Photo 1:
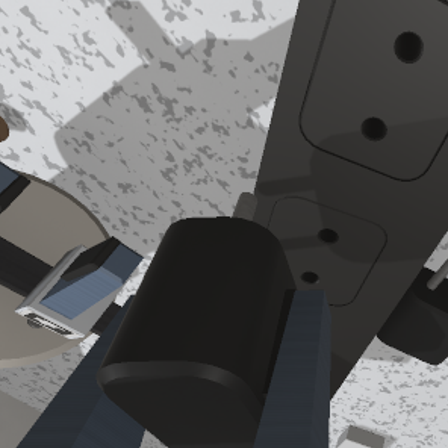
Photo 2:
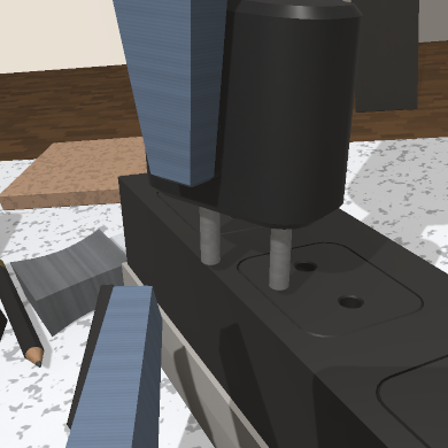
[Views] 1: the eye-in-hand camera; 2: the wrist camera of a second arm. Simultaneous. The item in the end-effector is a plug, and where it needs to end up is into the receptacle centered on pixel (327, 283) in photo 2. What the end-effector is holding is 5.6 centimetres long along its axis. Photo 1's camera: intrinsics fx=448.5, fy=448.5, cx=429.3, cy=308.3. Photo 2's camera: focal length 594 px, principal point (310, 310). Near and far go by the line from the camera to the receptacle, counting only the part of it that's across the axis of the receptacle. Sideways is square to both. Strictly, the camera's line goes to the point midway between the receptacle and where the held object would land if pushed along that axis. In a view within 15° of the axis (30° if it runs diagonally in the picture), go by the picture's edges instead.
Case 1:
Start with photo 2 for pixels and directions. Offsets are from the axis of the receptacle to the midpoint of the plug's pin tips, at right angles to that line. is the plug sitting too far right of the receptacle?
no
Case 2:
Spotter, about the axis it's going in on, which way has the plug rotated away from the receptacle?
Counterclockwise
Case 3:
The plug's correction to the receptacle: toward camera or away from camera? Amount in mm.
Away from camera, 2.7 mm.
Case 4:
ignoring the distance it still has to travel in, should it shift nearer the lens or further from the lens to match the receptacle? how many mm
further from the lens, 2.7 mm
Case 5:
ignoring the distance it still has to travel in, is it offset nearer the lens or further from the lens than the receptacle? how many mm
nearer the lens, 2.7 mm
